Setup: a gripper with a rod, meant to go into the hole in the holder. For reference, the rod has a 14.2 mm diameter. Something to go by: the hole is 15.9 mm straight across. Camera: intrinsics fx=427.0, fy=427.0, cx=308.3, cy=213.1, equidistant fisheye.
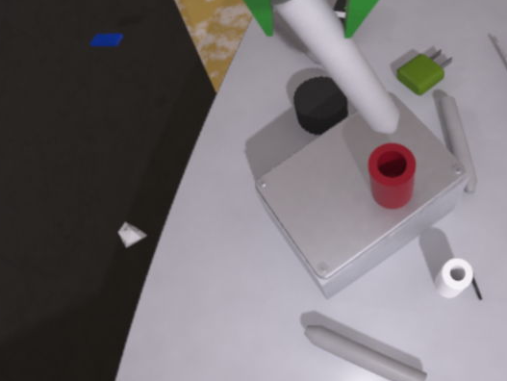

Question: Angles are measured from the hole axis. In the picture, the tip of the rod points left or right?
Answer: right
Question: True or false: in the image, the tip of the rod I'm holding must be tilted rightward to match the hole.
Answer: False
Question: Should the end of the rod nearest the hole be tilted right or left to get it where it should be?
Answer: left
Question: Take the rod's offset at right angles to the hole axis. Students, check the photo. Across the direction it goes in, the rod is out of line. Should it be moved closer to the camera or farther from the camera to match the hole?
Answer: Farther
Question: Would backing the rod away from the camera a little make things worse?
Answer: No
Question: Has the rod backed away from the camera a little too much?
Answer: No
